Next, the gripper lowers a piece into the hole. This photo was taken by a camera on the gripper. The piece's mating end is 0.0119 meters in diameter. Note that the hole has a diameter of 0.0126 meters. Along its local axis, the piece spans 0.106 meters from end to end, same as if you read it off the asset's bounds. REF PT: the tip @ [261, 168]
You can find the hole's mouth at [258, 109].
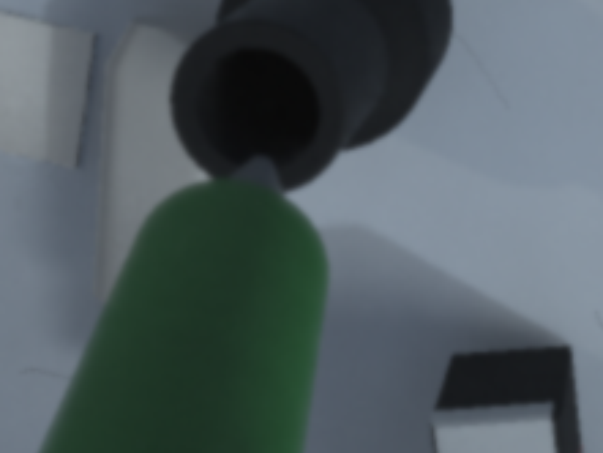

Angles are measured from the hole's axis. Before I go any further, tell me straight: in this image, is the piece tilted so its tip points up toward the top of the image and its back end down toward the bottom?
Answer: Yes
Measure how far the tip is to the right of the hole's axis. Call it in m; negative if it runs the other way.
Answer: 0.0023
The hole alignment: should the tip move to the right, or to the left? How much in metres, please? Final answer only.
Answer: left, 0.0023 m
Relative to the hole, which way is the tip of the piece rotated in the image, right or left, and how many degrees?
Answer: Left, 6.7 degrees
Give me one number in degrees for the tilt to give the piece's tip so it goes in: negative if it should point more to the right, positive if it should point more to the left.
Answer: -6.7°
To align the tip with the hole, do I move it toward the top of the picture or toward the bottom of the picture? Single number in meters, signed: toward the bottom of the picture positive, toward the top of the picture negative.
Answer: -0.0034
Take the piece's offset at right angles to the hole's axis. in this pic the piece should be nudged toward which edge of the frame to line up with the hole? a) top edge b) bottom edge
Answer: a
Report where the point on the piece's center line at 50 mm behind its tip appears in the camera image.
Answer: [198, 384]
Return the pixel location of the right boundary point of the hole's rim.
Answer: [320, 109]
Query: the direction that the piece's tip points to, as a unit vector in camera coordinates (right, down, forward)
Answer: [-0.10, -0.41, 0.91]
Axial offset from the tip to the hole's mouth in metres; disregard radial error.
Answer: 0.0107 m
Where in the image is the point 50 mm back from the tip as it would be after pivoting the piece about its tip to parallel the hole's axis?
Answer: [108, 342]
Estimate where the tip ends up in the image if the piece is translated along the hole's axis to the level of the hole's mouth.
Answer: [283, 143]
